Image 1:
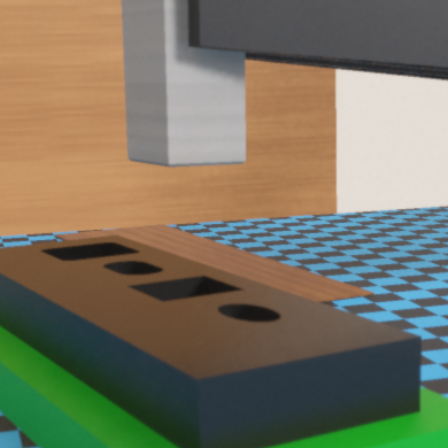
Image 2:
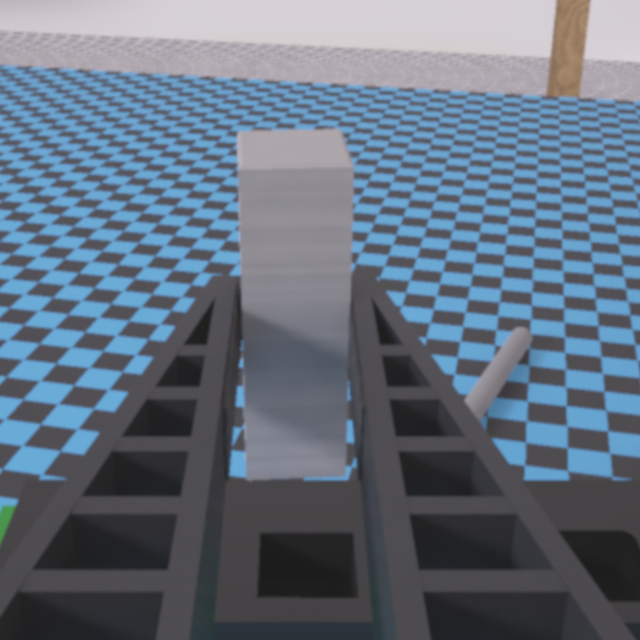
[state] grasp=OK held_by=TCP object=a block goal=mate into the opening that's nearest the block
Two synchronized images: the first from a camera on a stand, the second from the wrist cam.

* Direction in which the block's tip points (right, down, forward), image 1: [-0.01, 0.95, 0.31]
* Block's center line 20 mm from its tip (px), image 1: x=183, y=63
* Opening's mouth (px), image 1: x=184, y=287

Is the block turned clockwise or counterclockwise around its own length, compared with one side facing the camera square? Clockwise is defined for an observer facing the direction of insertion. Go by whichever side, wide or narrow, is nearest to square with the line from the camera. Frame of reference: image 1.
Counterclockwise
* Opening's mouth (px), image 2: x=307, y=563
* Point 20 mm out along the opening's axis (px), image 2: x=307, y=481
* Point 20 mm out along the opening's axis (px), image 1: x=179, y=197
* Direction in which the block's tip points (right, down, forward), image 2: [0.00, 0.90, 0.43]

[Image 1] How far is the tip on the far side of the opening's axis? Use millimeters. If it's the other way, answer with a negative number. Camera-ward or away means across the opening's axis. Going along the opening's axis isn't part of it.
-2.4

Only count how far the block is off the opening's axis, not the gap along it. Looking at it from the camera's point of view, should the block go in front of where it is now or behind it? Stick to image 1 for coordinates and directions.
behind

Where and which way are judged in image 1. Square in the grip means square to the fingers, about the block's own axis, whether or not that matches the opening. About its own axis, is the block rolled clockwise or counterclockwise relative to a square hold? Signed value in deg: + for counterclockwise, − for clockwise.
4
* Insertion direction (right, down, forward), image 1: [0.02, 0.94, 0.33]
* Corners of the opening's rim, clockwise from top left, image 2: x=259, y=532, x=353, y=532, x=358, y=597, x=256, y=597
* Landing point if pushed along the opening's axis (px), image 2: x=292, y=565
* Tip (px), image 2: x=292, y=451
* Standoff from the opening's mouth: 27.5 mm
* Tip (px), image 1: x=186, y=162
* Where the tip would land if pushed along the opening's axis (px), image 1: x=193, y=289

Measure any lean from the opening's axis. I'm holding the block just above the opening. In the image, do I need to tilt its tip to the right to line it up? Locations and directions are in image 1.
Yes

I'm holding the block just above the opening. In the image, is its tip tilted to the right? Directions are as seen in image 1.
No
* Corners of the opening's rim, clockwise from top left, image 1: x=126, y=286, x=204, y=275, x=245, y=289, x=162, y=301
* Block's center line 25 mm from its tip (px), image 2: x=292, y=337

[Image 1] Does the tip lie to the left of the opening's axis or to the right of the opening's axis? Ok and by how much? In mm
1.8 mm right

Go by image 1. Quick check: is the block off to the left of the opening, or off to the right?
It's off to the right.
